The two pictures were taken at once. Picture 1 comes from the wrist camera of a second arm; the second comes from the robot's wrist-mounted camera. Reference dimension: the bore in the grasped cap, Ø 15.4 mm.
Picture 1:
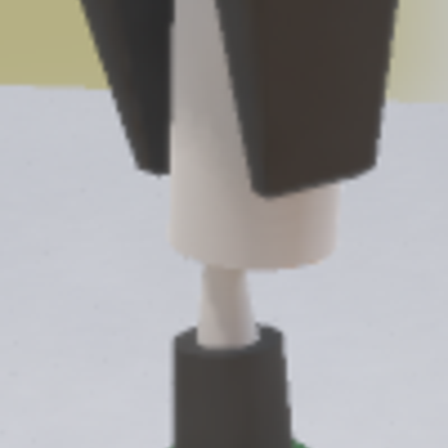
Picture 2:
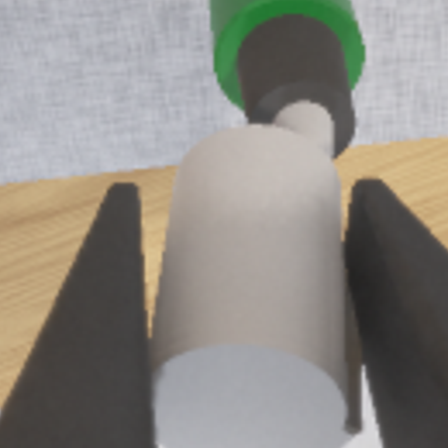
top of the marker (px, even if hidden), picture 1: [223, 252]
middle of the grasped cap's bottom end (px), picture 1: [252, 243]
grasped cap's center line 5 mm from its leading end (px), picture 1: [254, 199]
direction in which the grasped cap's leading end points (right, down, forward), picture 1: [-0.01, 0.89, 0.45]
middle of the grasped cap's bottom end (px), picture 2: [257, 191]
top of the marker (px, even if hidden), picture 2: [312, 178]
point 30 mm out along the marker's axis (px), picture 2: [345, 373]
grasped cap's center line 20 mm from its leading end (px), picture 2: [248, 321]
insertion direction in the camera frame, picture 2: [0.03, -0.61, 0.80]
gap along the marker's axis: 2.3 mm
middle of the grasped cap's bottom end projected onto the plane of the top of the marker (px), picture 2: [256, 178]
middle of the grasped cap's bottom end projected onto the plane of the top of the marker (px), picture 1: [253, 263]
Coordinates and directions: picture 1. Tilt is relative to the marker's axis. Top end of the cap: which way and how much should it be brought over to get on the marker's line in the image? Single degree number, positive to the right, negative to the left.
-5.0°
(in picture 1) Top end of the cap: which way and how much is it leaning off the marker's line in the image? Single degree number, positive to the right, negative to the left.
5.0°
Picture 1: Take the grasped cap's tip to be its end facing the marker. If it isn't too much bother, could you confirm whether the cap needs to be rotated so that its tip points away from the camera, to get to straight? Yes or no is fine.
No
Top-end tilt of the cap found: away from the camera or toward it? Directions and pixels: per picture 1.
The top end is tilted 4.0° toward the camera.
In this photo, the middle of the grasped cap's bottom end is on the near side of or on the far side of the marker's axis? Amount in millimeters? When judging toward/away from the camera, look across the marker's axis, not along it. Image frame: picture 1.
near side, 5.4 mm
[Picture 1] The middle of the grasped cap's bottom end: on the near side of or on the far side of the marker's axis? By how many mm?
near side, 5.4 mm
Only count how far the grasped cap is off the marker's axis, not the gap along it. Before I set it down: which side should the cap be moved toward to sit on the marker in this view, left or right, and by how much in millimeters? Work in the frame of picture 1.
Left, 3.4 millimeters
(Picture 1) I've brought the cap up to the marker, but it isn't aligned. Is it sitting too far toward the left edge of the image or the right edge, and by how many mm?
The right edge, 3.4 mm
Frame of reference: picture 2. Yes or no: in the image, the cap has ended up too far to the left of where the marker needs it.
Yes
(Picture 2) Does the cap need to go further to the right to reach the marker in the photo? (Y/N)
Y
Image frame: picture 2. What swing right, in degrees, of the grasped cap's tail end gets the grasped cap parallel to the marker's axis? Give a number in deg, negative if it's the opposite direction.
+6.3
